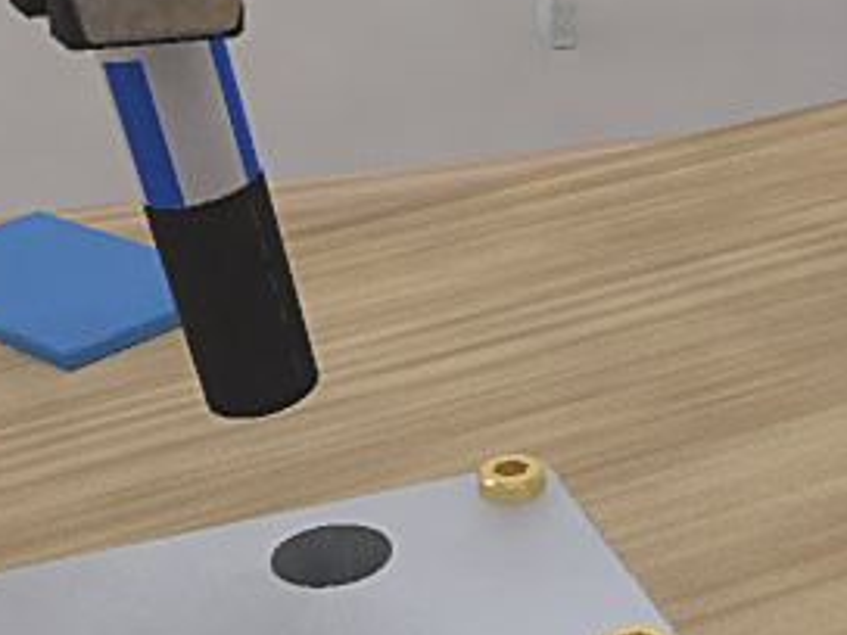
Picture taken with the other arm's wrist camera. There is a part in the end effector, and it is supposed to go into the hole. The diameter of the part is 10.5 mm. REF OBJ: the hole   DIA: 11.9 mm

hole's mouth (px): x=331, y=554
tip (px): x=264, y=392
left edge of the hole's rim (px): x=270, y=564
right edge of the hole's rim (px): x=392, y=545
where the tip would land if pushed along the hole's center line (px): x=290, y=556
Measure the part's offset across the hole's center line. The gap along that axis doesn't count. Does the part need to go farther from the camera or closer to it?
Closer to the camera, by 0.9 mm.
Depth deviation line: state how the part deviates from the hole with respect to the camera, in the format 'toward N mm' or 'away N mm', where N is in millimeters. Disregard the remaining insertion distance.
away 0.9 mm
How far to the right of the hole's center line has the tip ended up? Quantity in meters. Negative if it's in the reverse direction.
-0.0039
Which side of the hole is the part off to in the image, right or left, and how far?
Left, 3.9 mm
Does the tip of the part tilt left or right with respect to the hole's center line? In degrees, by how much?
6.8° right
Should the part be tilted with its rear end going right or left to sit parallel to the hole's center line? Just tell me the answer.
right
